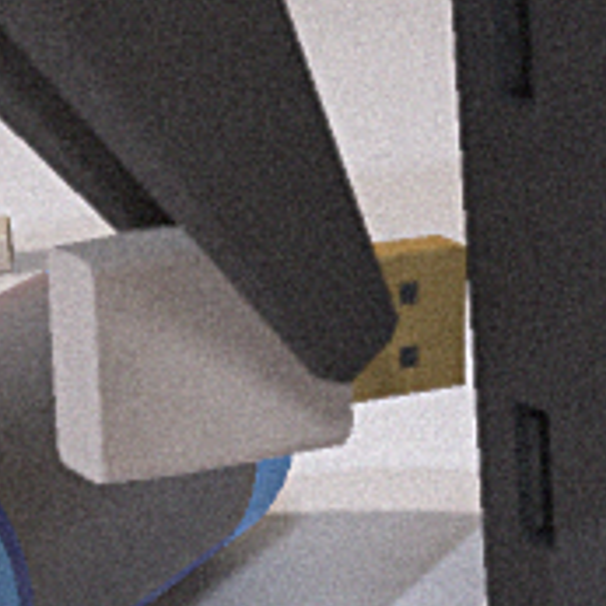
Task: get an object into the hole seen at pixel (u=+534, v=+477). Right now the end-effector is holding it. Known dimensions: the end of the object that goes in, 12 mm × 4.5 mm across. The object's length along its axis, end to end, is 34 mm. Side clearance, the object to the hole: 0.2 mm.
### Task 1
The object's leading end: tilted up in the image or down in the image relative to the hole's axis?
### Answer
Down
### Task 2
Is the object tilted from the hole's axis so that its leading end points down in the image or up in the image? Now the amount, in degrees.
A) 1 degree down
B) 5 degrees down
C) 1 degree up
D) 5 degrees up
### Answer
B
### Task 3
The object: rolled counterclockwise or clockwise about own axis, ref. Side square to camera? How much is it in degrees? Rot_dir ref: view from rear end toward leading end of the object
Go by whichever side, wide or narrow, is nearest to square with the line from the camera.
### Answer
17 degrees clockwise
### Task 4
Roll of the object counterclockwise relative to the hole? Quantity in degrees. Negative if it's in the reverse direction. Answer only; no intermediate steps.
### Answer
-2
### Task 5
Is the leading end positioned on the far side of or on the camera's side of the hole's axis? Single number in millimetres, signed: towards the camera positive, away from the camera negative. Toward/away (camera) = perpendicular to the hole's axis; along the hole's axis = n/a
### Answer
-2.9
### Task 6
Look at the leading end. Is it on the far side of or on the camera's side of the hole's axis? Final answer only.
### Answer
Far side
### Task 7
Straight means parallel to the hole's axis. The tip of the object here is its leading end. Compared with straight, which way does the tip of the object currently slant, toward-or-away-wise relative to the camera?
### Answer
Toward the camera
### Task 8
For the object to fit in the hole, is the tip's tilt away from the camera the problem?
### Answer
No
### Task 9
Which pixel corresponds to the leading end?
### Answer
[453, 310]
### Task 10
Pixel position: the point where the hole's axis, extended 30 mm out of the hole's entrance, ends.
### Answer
[227, 567]
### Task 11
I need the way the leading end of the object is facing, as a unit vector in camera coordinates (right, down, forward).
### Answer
[0.80, -0.21, 0.56]
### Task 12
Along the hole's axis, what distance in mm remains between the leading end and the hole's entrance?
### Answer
1.5 mm
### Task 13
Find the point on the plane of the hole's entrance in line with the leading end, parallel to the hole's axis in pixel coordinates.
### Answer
[467, 306]
